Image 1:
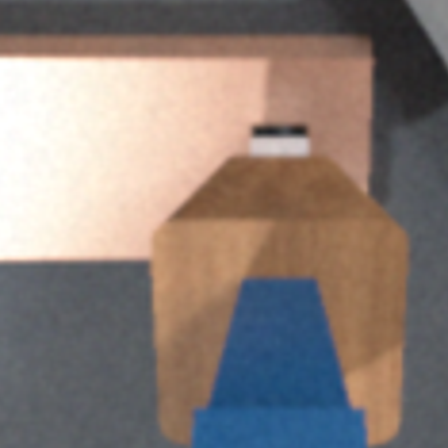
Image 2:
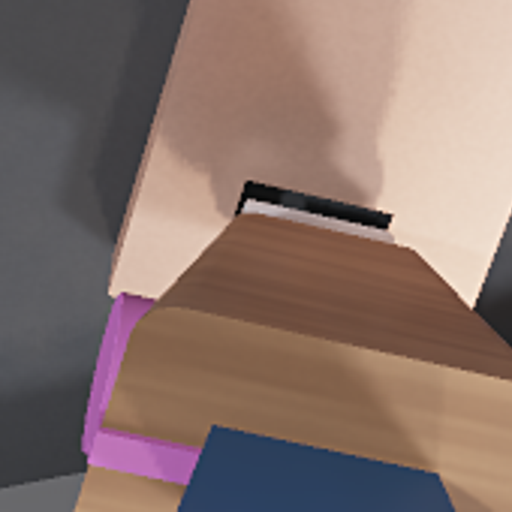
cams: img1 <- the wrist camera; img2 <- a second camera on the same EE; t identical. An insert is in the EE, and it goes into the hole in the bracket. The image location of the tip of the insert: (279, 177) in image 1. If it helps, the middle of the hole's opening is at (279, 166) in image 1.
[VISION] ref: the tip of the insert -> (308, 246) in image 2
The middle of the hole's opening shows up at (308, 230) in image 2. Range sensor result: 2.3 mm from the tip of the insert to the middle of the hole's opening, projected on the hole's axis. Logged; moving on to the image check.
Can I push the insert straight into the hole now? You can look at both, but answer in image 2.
Yes. It's lined up and straight, so push it straight in.

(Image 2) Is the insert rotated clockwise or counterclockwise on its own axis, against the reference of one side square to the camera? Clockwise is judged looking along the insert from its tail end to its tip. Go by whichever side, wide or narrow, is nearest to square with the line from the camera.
clockwise
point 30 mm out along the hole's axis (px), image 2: (311, 476)
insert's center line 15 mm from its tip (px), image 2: (309, 361)
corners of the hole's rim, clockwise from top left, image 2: (245, 179), (393, 214), (369, 279), (223, 245)
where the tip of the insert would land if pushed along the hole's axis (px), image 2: (308, 230)
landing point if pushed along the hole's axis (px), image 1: (279, 166)
